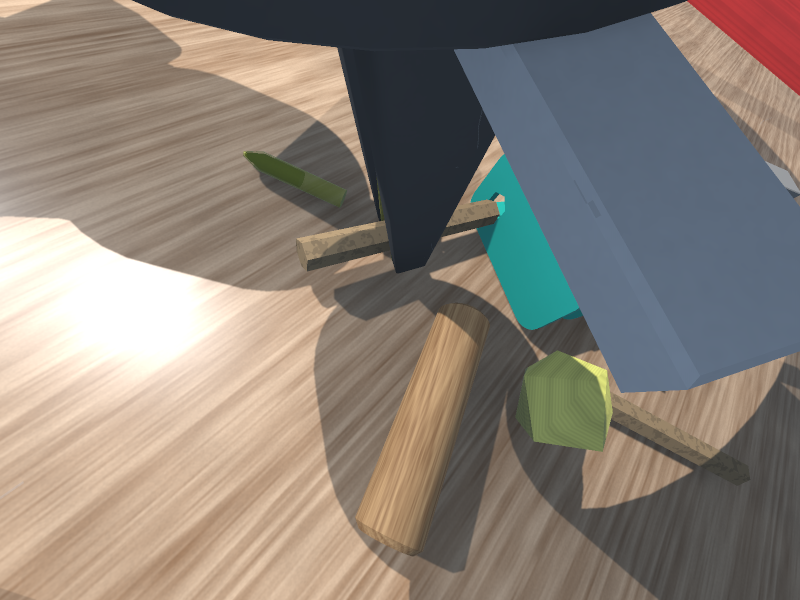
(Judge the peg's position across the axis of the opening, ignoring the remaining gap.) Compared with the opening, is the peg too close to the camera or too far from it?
Too far

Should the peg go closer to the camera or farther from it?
Closer

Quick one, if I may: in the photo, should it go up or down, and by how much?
Up, 2.4 mm

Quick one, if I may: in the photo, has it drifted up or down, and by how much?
Down, 2.4 mm

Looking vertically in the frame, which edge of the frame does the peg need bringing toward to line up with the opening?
The top edge

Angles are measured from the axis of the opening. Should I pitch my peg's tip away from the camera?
No.

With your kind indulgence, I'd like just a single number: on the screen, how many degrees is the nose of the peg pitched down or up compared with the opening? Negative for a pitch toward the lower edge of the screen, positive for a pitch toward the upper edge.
+6°

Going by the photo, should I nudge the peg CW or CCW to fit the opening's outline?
Nudge it 11° CW.
